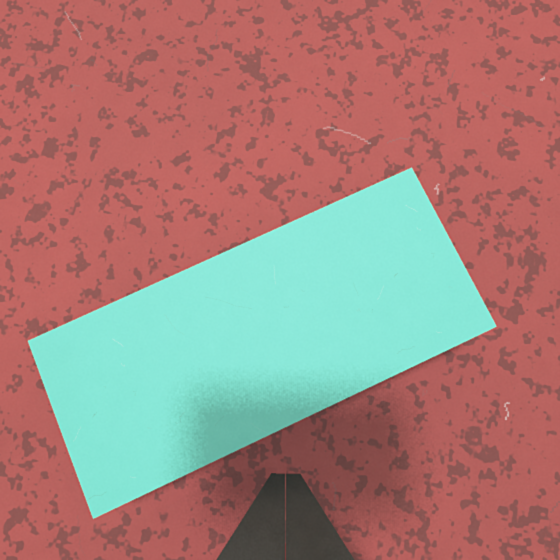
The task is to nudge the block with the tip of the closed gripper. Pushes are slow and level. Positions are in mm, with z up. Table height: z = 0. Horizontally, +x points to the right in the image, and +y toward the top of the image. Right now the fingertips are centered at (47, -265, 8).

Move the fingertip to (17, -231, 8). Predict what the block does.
It slides, and turns clockwise by about 30° (seen from above).

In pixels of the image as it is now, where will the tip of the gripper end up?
(187, 363)
